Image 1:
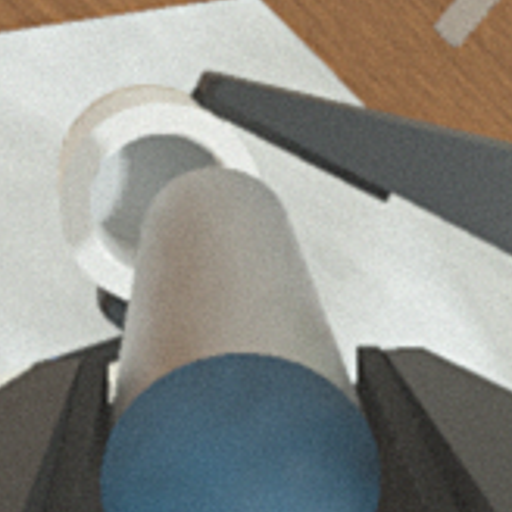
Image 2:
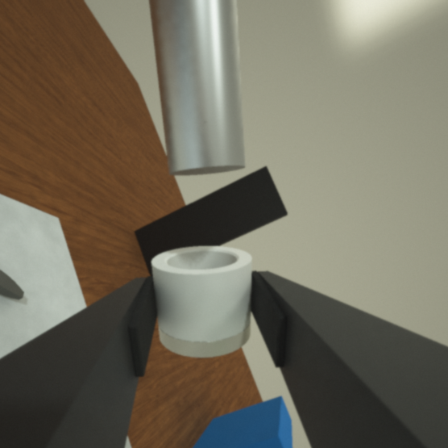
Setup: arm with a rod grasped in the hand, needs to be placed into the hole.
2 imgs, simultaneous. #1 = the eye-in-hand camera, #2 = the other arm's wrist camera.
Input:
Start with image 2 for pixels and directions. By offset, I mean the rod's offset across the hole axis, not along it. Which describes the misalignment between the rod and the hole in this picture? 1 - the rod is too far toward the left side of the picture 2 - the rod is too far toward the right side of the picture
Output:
2
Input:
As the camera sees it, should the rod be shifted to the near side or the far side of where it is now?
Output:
the far side
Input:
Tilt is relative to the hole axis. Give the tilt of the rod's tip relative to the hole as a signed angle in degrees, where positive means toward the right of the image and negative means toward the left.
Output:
+3°
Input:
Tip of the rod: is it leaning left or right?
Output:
Right.
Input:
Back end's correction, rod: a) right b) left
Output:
a
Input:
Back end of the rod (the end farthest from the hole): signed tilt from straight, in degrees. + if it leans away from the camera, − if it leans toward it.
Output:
6°
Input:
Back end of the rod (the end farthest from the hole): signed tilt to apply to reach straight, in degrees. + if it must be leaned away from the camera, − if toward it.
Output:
-6°
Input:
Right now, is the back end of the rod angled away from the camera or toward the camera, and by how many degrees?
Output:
Away from the camera, 6 degrees
